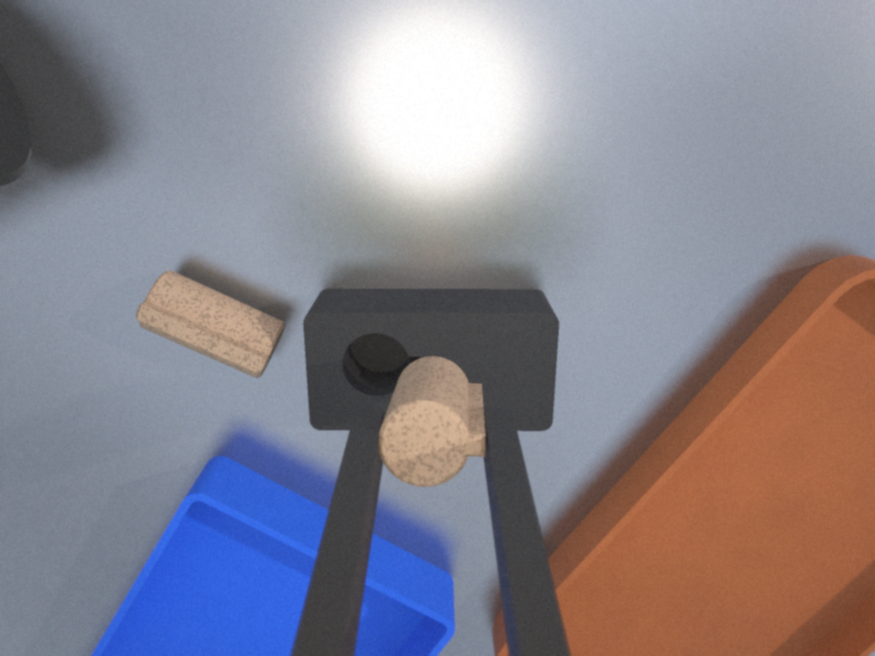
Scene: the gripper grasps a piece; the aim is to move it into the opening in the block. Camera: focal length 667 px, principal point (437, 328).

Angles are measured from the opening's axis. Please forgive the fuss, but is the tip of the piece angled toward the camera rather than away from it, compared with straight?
No
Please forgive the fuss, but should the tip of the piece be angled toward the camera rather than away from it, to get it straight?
Yes
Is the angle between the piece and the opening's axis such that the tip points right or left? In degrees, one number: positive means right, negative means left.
3
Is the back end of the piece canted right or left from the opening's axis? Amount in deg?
3° left
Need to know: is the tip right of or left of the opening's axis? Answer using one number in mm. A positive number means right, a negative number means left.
15.3
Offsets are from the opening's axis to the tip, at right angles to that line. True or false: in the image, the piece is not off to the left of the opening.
True
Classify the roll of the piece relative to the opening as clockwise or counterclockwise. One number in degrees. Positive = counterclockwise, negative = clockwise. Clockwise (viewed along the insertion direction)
0
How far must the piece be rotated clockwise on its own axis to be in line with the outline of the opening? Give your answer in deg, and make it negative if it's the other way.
0
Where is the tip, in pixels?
(433, 390)
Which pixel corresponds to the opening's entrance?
(376, 365)
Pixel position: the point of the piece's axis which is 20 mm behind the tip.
(428, 418)
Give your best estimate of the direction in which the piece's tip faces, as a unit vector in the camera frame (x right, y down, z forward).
[0.04, -0.20, 0.98]
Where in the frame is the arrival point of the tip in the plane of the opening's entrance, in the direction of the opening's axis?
(433, 367)
